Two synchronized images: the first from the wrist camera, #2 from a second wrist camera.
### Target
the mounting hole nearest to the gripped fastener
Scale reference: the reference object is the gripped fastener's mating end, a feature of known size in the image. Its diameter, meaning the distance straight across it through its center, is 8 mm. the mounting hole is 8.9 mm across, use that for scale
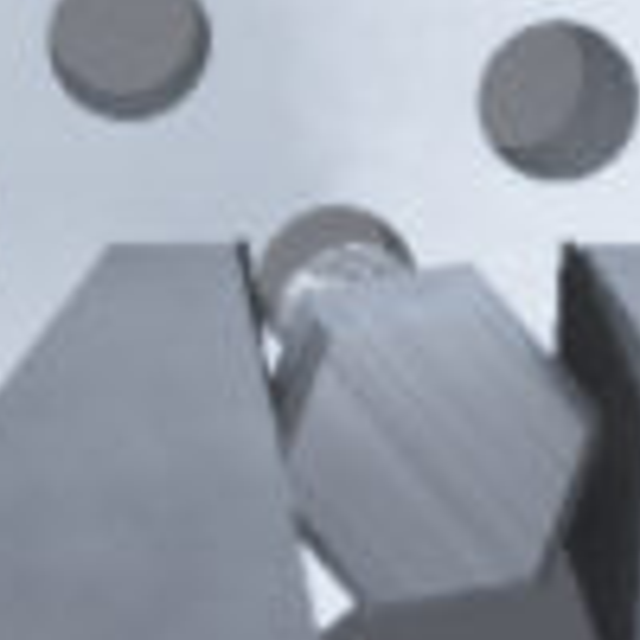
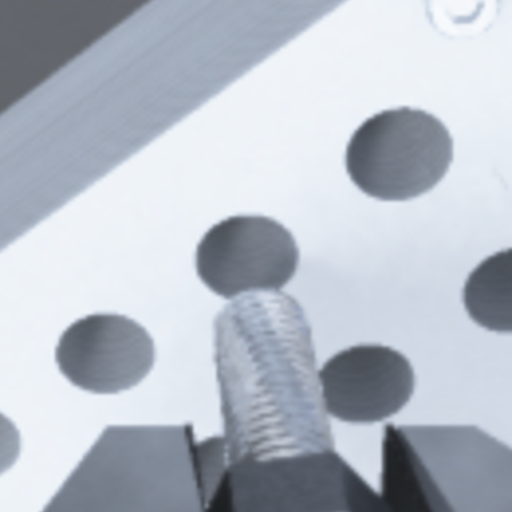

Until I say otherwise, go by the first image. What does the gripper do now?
It's lined up and straight, so slide it straight in.
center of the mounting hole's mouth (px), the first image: (337, 286)
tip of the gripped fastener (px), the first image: (353, 319)
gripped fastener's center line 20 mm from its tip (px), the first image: (399, 400)
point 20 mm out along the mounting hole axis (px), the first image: (379, 355)
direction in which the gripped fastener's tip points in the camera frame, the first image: [0.00, -0.04, 1.00]
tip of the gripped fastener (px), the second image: (259, 326)
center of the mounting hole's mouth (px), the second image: (246, 258)
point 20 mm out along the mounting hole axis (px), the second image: (268, 401)
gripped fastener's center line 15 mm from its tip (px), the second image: (278, 444)
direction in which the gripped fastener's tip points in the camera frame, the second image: [0.00, -0.53, 0.85]
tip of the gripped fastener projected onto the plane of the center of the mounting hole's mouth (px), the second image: (248, 258)
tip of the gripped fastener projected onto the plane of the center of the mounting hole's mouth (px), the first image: (333, 286)
